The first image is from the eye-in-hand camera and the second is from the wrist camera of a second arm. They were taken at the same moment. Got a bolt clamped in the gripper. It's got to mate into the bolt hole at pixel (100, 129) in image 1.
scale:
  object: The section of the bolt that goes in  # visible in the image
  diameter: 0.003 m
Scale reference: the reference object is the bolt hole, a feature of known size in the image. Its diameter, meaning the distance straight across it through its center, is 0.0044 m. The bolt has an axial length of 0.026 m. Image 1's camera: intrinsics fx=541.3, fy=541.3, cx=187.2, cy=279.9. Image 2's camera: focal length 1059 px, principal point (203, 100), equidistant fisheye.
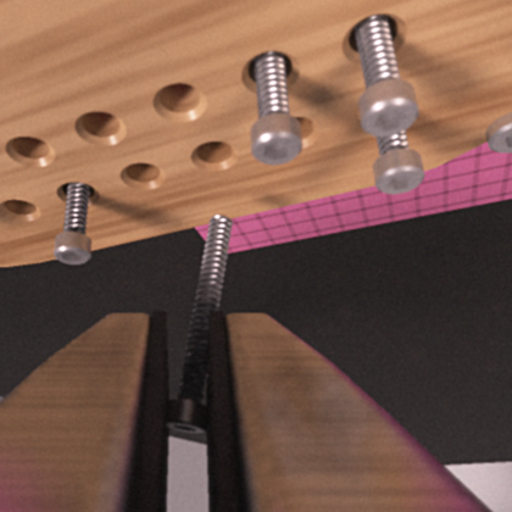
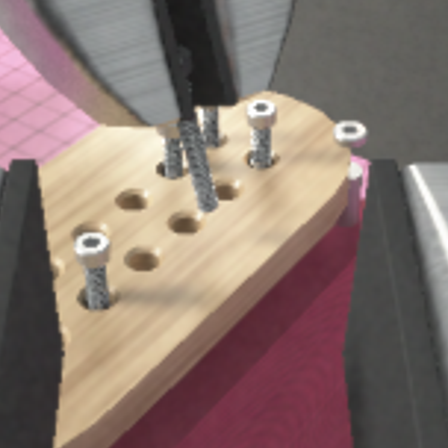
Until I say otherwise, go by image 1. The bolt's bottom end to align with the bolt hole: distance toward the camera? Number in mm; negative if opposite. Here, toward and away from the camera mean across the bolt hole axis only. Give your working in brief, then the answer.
Image 1: tip at (221, 220), bolt hole at (100, 129)
Image 2: tip at (208, 206), bolt hole at (91, 233)
Let g be the gap along the axis, d the offset away from image 1's camera, and s the offset to the right in image 1
s ≈ 14.5 mm
In image 1 it looks 9.0 mm out along the axis: 0.77 g + 0.63 d - 0.09 s = 9.0
In image 2 it looks 1.8 mm out along the axis: 0.79 g - 0.59 d + 0.19 s = 1.8
Solving: g = 5.8 mm, d = 9.3 mm
Final answer: 9.3

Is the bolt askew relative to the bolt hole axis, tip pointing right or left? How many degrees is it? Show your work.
Tip at (221, 220)
20 mm back along its center line: (194, 375)
If it were straight, that would be at (226, 378)
The difference has a component of 32.1 px left
At about 9.14 px/mm, that's 32.1 / 9.14 = 3.5 mm
Its tail end leans asin(3.5 / 20) = 10° that way, so its tip points right
Final answer: right, 10°

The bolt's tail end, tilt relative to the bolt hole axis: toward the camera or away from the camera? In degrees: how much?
0°

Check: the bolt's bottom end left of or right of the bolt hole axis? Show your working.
Tip at (221, 220), bolt hole at (100, 129)
Gap along the axis ≈ 5.8 mm
Pushed straight in, it lands at (220, 181)
Its miss has a component of 120.1 px right
Scale that way ≈ 8.29 px/mm
Offset = 120.1 / 8.29 = 14.5 mm
Final answer: right

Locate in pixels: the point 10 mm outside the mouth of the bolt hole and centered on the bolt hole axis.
(94, 204)

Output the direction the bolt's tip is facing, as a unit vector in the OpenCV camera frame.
[0.18, -0.89, 0.42]

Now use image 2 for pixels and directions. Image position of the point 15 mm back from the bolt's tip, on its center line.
(187, 122)

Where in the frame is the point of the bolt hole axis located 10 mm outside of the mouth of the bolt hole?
(84, 177)

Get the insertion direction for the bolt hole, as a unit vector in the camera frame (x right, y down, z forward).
[0.03, 0.85, 0.52]

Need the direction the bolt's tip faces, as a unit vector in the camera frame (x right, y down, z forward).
[0.19, 0.80, 0.58]

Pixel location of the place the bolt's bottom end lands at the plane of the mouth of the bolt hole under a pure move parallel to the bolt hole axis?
(209, 239)
